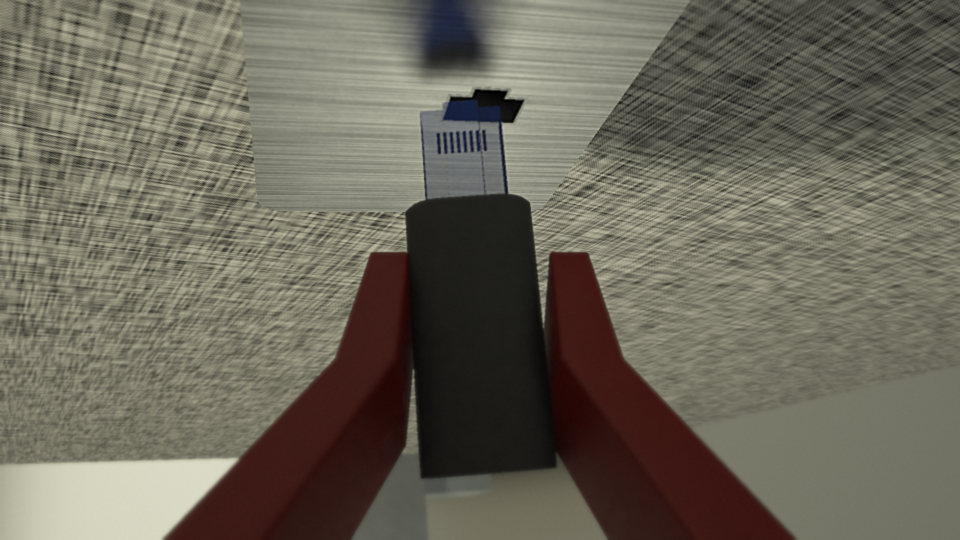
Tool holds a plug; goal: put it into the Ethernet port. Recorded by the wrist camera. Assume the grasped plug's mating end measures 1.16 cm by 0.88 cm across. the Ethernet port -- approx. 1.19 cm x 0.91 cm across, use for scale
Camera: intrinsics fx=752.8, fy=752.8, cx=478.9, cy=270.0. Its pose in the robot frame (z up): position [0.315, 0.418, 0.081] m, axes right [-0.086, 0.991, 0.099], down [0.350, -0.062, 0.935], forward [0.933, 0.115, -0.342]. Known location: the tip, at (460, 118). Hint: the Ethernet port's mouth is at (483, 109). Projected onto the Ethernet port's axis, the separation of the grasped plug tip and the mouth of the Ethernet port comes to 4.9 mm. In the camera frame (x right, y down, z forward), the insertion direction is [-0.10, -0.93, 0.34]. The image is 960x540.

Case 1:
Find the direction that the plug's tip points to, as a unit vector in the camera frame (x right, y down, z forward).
[-0.08, -0.96, 0.27]

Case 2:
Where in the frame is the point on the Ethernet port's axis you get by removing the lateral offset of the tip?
(486, 136)

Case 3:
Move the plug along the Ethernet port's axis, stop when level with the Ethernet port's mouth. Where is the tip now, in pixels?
(457, 90)

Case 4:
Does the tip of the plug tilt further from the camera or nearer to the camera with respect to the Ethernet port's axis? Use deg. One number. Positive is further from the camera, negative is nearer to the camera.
-4

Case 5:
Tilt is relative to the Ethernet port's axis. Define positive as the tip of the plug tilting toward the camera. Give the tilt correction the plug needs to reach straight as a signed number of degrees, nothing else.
-4

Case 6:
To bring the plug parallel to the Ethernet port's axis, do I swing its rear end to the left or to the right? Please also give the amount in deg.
right, 1 degree

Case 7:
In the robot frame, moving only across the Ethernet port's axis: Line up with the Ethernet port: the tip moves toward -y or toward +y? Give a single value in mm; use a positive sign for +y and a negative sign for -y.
4.4

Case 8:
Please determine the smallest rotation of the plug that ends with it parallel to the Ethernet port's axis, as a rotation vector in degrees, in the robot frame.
[-1, -4, 0]

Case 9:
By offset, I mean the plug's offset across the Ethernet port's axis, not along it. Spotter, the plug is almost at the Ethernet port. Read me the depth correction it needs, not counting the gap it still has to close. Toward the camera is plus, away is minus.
-6.2 mm

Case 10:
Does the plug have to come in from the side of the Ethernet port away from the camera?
No

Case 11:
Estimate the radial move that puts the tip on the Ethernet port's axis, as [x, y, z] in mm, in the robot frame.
[5.7, 4.4, 0.0]

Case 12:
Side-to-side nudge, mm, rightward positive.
3.6 mm

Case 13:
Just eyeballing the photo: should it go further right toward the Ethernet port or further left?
It should go further right.

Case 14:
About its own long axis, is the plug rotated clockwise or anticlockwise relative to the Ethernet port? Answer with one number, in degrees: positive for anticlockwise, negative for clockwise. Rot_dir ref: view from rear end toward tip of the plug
13

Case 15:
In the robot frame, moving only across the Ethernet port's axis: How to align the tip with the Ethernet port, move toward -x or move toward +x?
+x
